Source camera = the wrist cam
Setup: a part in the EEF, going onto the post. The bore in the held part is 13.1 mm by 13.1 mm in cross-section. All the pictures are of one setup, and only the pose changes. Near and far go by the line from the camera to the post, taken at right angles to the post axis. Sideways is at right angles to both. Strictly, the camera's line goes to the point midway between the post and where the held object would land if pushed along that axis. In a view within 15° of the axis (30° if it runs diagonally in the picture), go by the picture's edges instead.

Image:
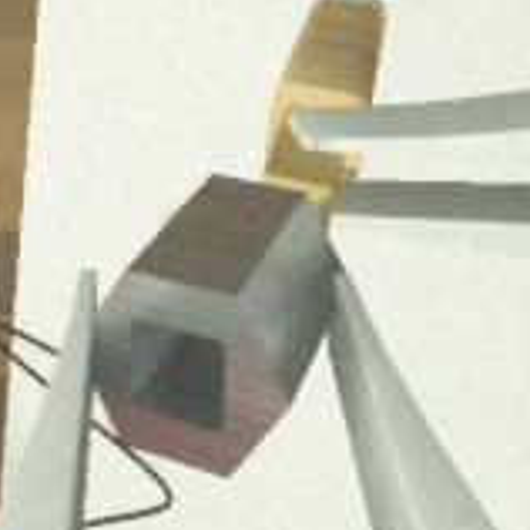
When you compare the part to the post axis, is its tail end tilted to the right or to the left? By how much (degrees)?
left, 8 deg

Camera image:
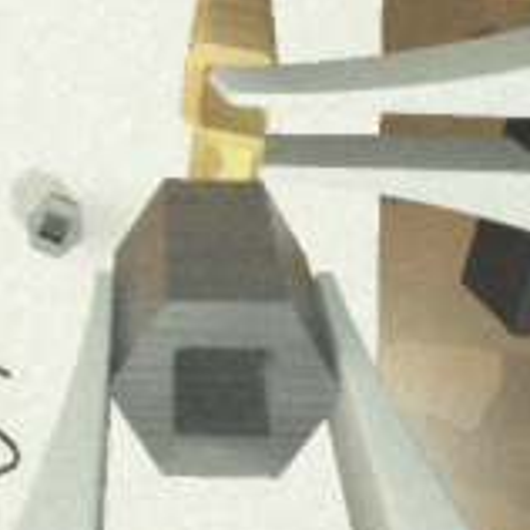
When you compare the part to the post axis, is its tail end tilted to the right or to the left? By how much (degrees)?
right, 5 deg
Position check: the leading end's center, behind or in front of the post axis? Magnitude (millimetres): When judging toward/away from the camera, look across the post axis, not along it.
behind, 1.9 mm

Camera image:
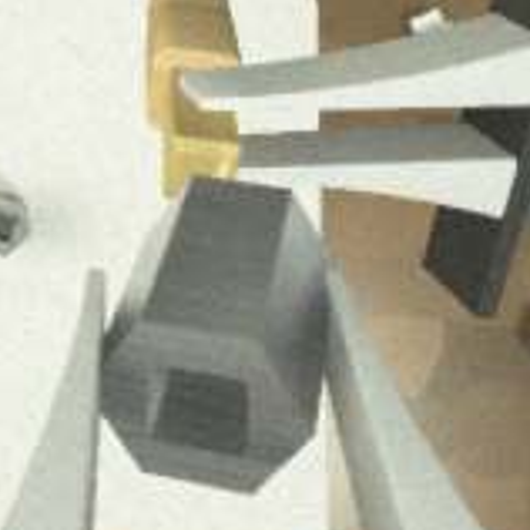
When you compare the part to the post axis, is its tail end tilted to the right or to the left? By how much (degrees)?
left, 15 deg
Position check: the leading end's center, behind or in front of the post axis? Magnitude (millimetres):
in front, 0.1 mm

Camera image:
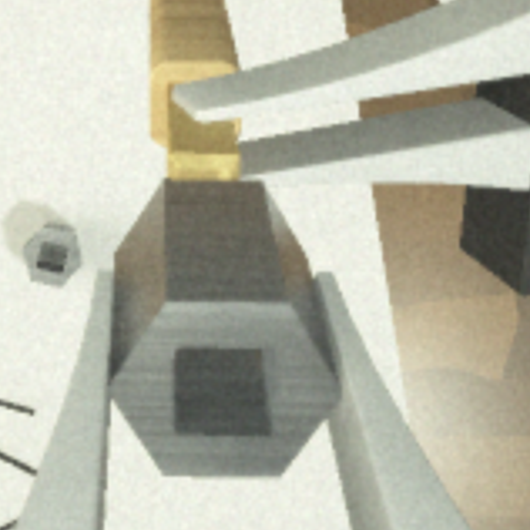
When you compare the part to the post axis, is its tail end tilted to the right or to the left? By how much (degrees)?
0 deg
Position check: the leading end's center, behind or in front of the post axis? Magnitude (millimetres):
0.0 mm

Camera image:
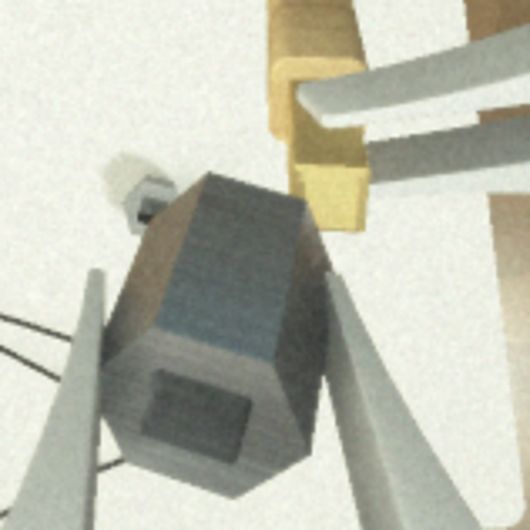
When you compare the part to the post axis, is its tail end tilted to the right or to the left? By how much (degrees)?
left, 10 deg

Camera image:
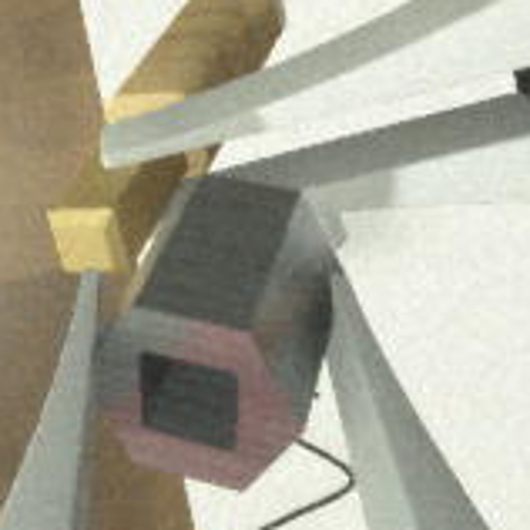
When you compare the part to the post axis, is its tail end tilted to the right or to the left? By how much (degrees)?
0 deg
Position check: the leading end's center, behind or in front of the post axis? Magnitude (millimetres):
in front, 16.5 mm

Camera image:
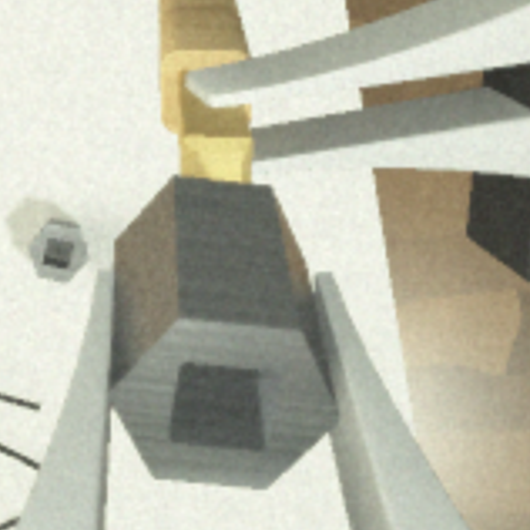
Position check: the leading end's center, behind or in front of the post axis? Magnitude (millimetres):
behind, 0.3 mm

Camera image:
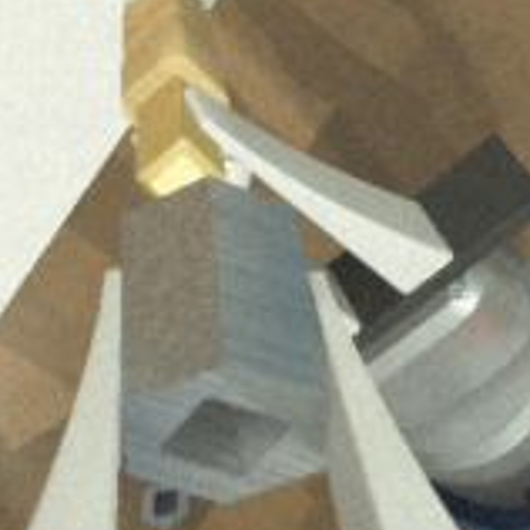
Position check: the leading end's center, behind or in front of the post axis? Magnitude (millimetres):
in front, 5.0 mm
